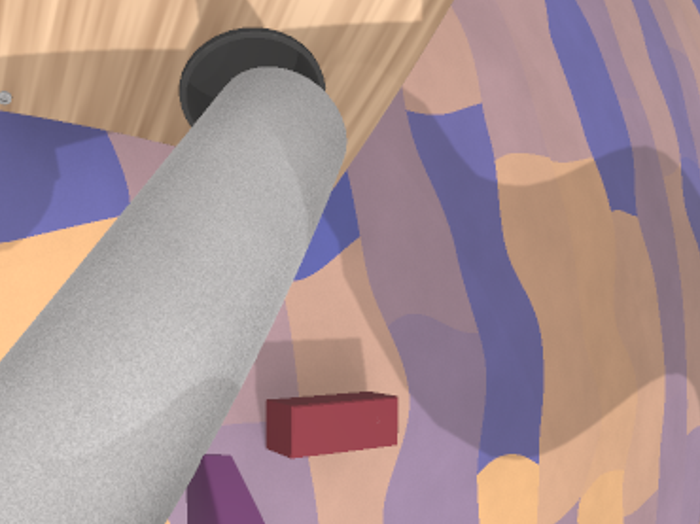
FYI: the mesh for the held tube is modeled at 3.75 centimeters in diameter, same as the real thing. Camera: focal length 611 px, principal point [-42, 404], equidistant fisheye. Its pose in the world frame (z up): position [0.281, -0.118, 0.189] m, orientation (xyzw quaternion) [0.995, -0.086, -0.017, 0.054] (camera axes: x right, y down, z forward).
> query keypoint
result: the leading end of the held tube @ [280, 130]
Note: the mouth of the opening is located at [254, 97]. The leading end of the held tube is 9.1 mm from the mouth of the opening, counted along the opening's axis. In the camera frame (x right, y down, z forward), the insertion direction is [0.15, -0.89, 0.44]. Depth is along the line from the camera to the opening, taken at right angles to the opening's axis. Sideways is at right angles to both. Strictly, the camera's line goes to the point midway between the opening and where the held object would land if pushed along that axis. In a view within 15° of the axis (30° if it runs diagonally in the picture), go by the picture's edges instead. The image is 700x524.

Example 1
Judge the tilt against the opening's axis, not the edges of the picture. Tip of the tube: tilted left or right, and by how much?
Right by 23.6°

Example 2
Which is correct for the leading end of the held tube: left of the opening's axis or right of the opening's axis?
Right

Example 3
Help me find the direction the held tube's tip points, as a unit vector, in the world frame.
[0.70, 0.57, -0.43]

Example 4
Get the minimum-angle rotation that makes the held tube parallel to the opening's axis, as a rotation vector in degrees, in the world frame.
[2, 15, 24]

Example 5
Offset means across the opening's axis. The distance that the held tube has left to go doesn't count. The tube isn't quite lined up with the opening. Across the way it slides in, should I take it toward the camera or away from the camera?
toward

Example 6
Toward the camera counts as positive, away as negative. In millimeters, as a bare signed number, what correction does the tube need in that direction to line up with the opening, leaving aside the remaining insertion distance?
6.3

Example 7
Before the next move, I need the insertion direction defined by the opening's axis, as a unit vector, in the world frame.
[0.28, 0.80, -0.54]

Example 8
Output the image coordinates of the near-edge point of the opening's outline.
[232, 41]

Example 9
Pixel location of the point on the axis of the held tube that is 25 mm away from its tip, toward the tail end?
[253, 175]

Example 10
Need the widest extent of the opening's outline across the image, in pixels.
134

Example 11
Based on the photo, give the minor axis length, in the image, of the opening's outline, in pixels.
112

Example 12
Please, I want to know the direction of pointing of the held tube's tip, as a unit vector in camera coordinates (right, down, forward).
[0.60, -0.73, 0.33]

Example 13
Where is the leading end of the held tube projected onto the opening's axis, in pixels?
[260, 116]

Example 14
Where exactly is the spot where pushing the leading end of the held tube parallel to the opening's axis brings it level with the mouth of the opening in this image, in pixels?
[273, 111]

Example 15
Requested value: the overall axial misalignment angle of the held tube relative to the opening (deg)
28.4
